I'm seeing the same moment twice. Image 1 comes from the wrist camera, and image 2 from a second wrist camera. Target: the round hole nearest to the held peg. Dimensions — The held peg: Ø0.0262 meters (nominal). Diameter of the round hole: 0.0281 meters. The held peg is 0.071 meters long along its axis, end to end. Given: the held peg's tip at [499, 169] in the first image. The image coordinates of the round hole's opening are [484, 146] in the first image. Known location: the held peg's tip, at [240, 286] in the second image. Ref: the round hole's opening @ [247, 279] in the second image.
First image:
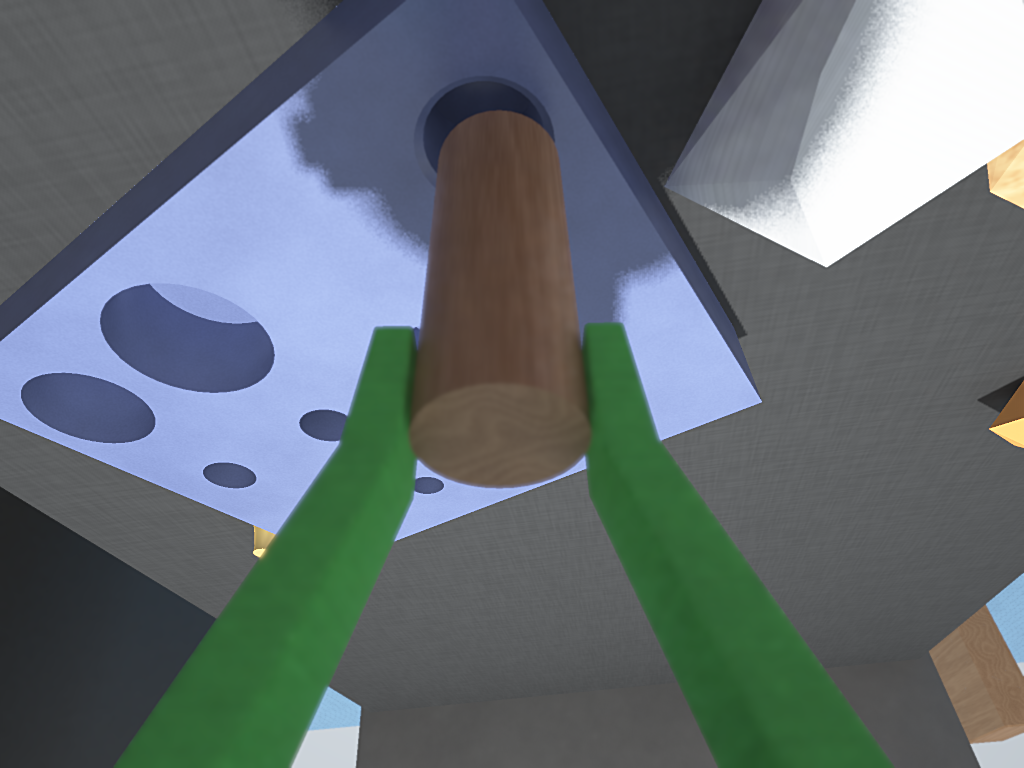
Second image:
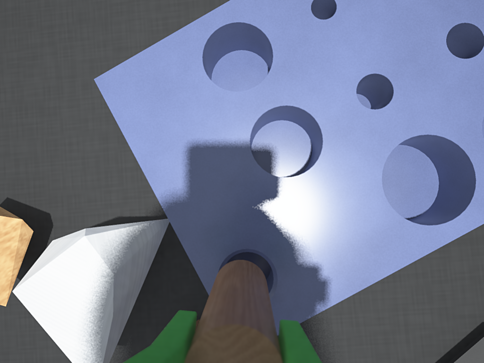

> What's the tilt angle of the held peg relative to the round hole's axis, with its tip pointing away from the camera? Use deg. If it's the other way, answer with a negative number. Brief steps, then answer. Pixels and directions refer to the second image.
Tip at [240, 286]
50 mm back along its center line: [236, 335]
If it were straight, that would be at [231, 332]
The difference has a component of 1.7 px away from the camera
At about 3.09 px/mm, that's 1.7 / 3.09 = 0.6 mm
Its tail end leans asin(0.6 / 50) = 1° that way, so its tip points toward the camera
Answer: -1
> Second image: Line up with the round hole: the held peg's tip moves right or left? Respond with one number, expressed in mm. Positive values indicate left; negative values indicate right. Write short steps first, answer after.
Tip at [240, 286], round hole at [247, 279]
Gap along the axis ≈ 10.7 mm
Pushed straight in, it lands at [241, 280]
Its miss has a component of 5.3 px left
Scale that way ≈ 1.88 px/mm
Offset = 5.3 / 1.88 = 2.8 mm
Answer: -2.8
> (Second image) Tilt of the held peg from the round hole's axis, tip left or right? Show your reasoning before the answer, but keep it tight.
Tip at [240, 286]
50 mm back along its center line: [236, 335]
If it were straight, that would be at [231, 332]
The difference has a component of 5.7 px right
At about 3.04 px/mm, that's 5.7 / 3.04 = 1.9 mm
Its tail end leans asin(1.9 / 50) = 2° that way, so its tip points left
Answer: left
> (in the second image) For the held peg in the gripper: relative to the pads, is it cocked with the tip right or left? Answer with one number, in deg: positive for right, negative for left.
0
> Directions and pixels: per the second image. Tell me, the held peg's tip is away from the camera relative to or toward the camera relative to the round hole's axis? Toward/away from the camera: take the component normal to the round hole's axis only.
away
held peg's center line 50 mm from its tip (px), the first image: [499, 335]
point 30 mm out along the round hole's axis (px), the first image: [488, 228]
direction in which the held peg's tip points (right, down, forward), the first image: [-0.02, -0.77, 0.64]
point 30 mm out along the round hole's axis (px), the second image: [244, 298]
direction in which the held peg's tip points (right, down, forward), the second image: [0.02, 0.03, 1.00]
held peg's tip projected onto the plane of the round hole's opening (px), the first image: [497, 143]
